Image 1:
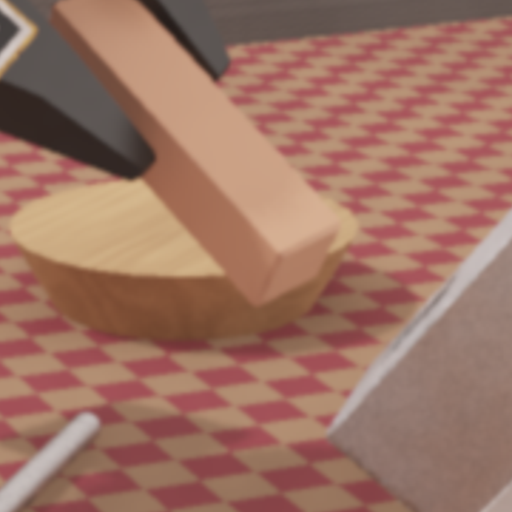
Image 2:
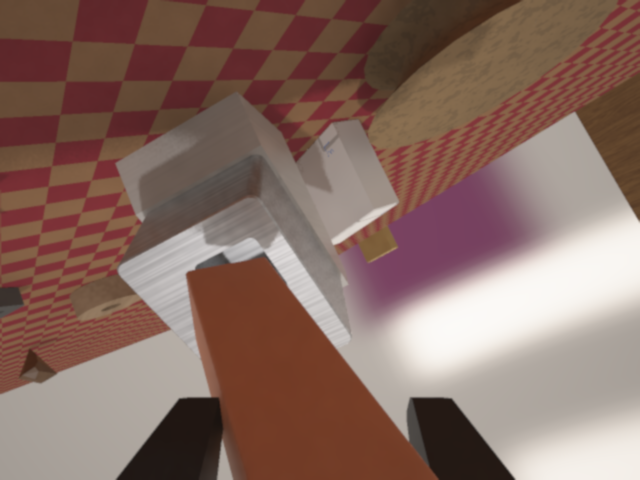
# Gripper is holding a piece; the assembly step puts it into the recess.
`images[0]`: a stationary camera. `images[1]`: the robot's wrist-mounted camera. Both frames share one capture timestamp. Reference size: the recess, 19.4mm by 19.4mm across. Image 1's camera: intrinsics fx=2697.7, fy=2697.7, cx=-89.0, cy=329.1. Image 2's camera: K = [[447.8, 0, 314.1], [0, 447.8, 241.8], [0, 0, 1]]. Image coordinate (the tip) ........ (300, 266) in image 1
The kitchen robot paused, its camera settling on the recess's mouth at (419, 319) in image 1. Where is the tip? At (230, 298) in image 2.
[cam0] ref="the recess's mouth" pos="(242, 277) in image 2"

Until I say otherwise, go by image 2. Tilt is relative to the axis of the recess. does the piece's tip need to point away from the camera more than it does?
no
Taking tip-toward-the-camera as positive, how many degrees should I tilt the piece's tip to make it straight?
14 degrees
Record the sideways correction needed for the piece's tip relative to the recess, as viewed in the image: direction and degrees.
Right, 16°
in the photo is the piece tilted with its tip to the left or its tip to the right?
left
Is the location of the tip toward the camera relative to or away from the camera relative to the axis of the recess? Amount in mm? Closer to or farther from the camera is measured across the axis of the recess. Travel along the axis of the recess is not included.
toward, 10.7 mm
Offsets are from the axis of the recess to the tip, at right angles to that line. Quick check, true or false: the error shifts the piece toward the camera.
True
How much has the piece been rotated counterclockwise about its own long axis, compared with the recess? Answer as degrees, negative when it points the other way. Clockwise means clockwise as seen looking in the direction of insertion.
-28
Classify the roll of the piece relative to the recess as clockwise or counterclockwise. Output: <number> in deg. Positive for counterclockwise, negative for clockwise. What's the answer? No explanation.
-28
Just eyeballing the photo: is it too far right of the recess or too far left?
It's too far left.
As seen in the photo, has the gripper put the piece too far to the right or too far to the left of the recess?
It has put it too far to the left.
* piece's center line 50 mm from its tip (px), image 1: (141, 92)
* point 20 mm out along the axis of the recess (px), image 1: (338, 251)
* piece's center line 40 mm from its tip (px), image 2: (288, 419)
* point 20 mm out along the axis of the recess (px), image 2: (235, 325)
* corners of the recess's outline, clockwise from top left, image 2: (191, 267), (253, 235), (290, 287), (232, 314)
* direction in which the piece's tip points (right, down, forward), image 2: [-0.37, -0.32, 0.87]
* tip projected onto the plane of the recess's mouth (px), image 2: (239, 243)
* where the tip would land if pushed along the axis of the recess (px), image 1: (393, 345)
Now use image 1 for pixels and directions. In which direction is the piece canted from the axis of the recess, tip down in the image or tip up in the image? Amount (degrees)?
down, 7°
